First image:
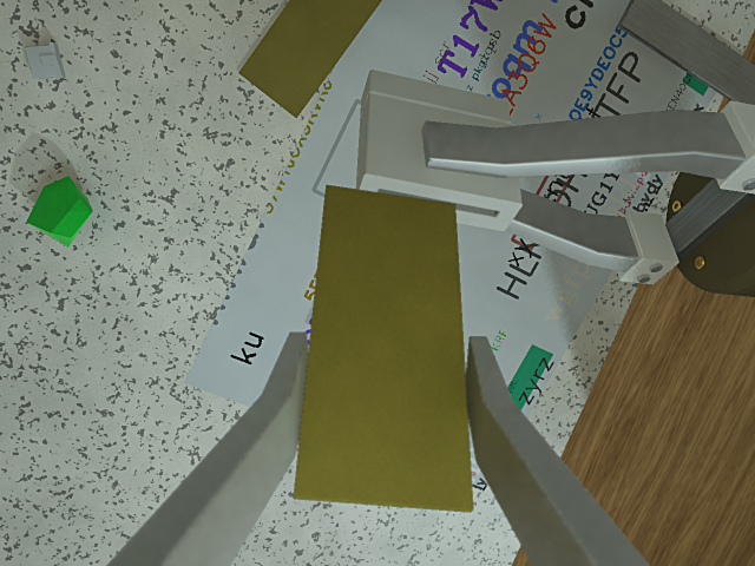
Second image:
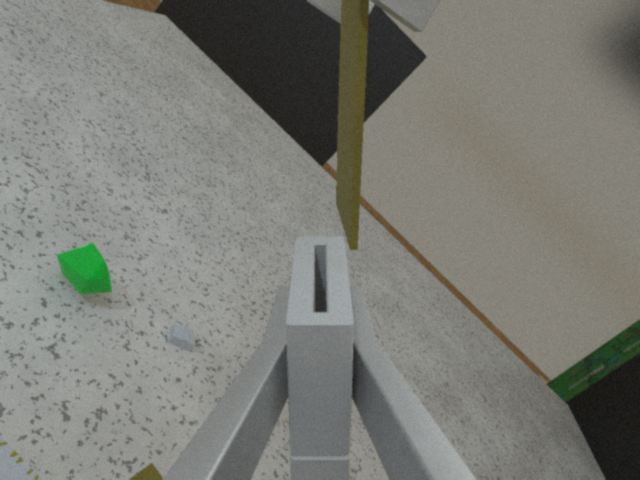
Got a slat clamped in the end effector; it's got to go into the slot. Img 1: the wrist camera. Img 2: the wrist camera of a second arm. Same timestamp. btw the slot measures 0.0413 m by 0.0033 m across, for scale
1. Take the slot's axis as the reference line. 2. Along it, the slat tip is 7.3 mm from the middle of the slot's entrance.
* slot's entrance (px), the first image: (438, 204)
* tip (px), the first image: (391, 196)
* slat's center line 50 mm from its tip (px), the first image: (388, 340)
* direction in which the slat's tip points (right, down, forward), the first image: [0.03, -0.83, 0.56]
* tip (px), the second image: (345, 224)
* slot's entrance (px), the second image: (319, 272)
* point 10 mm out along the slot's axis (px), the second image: (319, 238)
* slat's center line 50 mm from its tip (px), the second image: (351, 44)
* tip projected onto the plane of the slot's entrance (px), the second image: (344, 246)
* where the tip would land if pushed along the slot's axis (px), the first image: (391, 178)

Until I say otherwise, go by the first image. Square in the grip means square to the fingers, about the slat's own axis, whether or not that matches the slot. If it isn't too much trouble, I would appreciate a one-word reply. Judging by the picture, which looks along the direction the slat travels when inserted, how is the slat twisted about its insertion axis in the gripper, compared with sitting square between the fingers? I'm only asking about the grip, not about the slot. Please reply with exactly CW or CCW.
CW

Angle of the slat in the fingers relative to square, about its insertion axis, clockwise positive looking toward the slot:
+11°

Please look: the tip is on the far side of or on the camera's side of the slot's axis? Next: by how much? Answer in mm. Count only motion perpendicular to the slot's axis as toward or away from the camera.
camera's side, 12.7 mm

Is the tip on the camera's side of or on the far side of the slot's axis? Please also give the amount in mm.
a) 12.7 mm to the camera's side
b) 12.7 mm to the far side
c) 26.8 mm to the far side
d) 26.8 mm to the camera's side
a

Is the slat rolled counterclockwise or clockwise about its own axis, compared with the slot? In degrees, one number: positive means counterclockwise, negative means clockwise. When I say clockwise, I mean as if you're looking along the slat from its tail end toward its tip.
4

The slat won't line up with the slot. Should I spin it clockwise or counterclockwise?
Spin it 4° clockwise.

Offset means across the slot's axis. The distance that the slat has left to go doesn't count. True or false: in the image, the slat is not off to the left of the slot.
False

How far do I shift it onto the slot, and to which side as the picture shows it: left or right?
14.9 mm to the right

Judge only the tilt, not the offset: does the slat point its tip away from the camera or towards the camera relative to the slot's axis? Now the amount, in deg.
away, 1°
